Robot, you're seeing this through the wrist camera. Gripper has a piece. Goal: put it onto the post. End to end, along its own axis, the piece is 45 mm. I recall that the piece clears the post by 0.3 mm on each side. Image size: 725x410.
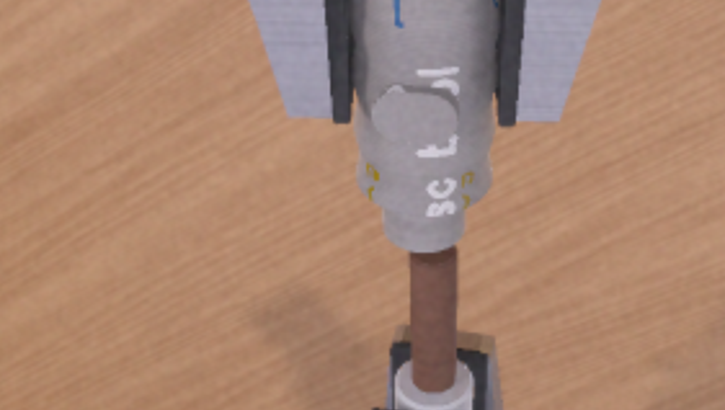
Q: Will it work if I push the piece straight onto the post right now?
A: No. Move the piece 1.3 mm to the right and 3.4 mm away from the viewer. Then slide it straight on.
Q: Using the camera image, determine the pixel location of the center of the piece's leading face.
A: [424, 227]
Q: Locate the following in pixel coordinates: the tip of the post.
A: [433, 250]
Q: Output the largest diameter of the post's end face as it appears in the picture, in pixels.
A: 42
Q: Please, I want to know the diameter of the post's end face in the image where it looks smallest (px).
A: 27
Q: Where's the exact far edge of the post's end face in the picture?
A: [433, 236]
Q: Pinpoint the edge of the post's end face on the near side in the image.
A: [433, 264]
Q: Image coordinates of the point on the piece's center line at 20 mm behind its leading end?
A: [425, 105]
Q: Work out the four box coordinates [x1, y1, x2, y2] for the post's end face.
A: [413, 236, 454, 264]
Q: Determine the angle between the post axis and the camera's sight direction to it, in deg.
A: 49.1
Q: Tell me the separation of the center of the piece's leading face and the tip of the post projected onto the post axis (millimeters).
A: 7.2
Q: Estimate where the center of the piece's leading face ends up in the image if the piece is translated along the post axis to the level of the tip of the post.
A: [424, 265]
